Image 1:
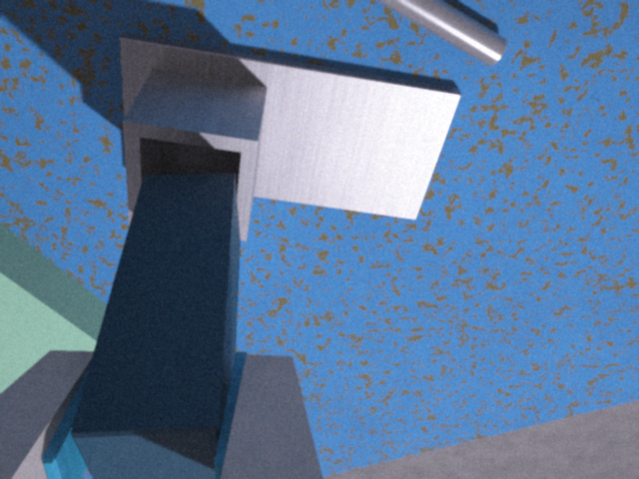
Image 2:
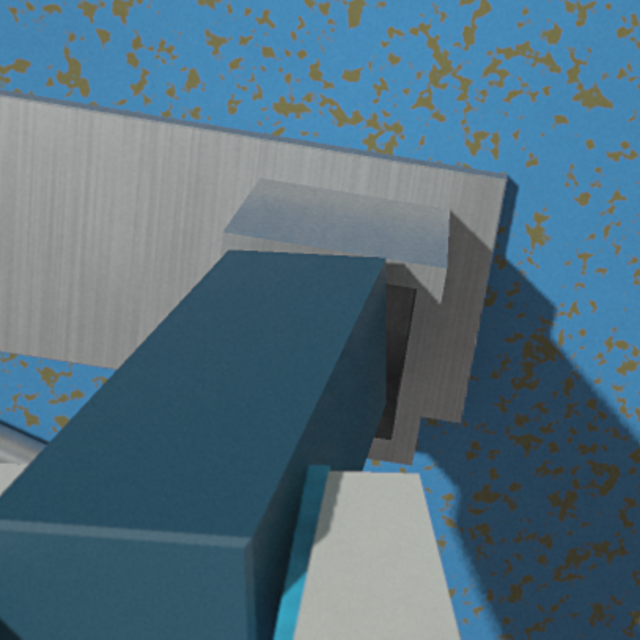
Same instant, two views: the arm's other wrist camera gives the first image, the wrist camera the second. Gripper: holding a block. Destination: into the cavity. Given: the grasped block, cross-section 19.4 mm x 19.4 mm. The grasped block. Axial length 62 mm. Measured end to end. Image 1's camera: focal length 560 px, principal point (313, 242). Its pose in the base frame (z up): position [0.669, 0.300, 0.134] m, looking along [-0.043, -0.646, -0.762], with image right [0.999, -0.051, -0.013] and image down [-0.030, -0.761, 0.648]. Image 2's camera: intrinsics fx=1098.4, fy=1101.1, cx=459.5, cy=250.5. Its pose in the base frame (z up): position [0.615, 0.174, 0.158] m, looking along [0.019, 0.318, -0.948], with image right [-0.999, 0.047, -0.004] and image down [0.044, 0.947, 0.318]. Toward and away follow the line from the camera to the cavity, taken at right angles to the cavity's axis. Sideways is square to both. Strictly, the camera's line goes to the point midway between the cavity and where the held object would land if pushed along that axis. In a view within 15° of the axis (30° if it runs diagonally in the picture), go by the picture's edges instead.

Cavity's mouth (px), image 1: (189, 185)
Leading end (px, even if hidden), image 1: (194, 208)
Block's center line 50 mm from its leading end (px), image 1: (166, 399)
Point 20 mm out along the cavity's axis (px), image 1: (171, 243)
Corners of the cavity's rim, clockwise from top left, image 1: (139, 137), (241, 152), (233, 229), (142, 216)
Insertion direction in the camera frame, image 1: [0.01, -0.65, 0.76]
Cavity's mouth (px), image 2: (320, 353)
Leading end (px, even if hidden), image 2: (309, 326)
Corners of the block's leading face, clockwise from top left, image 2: (233, 252), (383, 260), (382, 398), (239, 389)
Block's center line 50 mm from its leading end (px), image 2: (175, 557)
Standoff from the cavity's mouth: 2 mm
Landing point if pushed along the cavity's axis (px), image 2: (311, 319)
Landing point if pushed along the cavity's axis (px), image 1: (196, 202)
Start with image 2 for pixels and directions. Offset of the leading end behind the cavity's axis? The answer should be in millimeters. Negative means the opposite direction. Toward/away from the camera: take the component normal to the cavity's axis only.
-4
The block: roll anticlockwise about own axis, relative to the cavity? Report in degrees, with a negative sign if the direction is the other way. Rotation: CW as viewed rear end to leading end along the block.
+8
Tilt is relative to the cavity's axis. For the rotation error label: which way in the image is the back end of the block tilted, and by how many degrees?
Left, 5°
